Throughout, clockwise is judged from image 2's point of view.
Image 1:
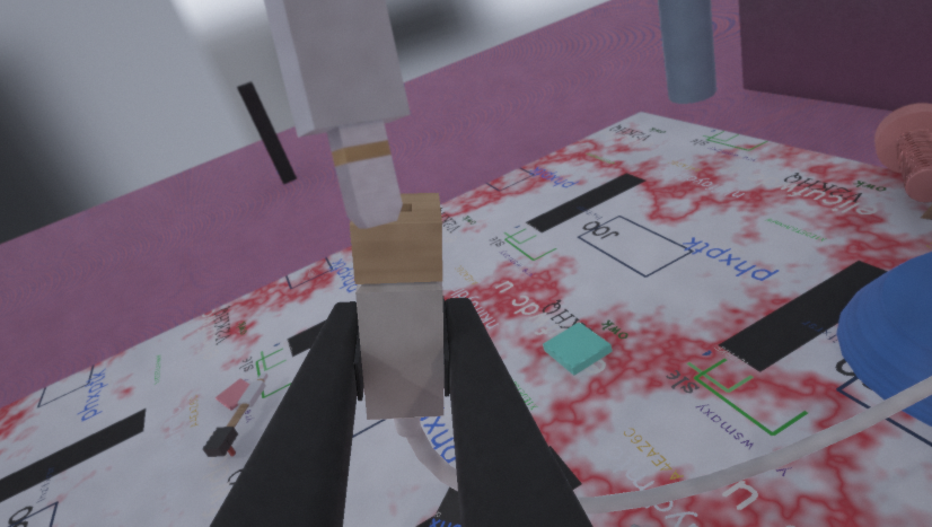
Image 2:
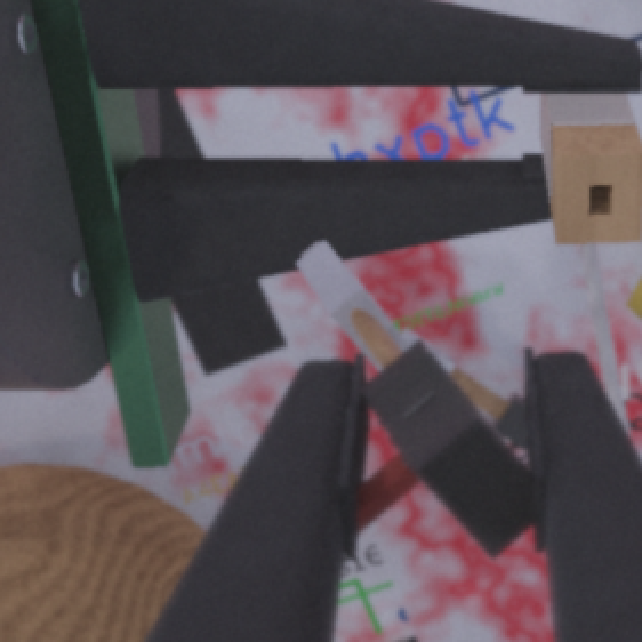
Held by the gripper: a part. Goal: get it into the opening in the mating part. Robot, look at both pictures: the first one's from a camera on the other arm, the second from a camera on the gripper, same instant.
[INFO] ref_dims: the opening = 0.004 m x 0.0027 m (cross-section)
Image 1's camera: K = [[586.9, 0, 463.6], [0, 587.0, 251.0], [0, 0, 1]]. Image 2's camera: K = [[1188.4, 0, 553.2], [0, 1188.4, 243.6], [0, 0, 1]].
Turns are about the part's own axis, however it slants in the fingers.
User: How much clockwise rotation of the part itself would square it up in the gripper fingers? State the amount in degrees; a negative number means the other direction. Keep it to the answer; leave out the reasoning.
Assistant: 33.6
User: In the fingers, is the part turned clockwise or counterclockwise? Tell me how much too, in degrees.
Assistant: Counterclockwise, 33.6°
